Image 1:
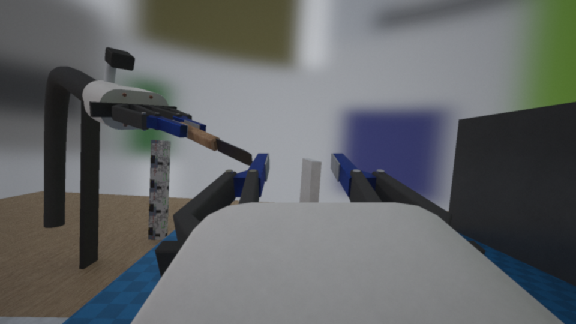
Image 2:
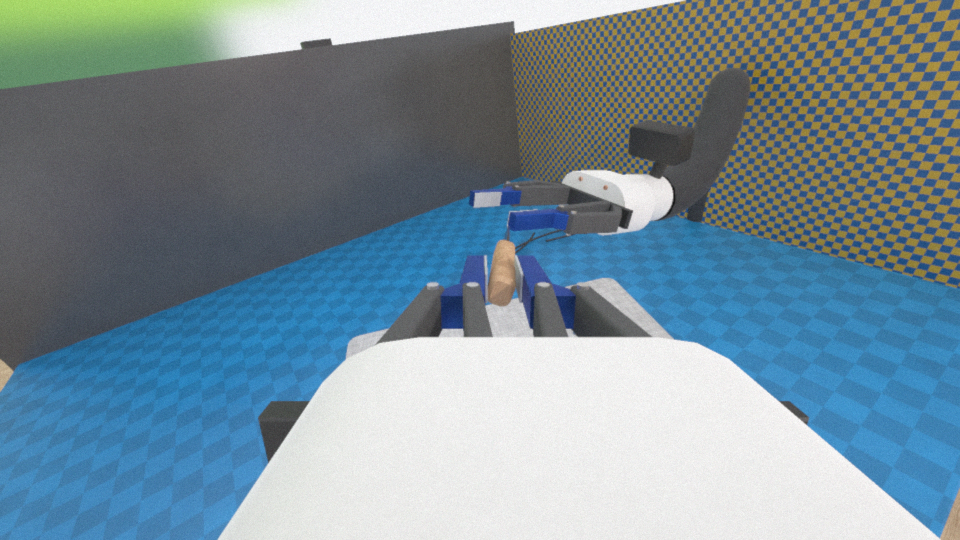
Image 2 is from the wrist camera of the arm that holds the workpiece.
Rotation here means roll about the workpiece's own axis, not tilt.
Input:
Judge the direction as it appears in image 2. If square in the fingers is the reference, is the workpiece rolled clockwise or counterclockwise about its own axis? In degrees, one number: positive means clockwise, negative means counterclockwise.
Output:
18

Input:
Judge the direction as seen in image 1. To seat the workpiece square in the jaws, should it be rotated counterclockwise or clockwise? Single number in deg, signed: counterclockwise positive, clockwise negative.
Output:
-18

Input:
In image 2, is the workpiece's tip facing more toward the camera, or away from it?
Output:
away

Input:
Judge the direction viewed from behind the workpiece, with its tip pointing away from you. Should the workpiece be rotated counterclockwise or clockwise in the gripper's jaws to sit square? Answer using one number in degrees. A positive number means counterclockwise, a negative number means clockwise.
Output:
18

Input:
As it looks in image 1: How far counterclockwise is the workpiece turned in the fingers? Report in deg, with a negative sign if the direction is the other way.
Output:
18
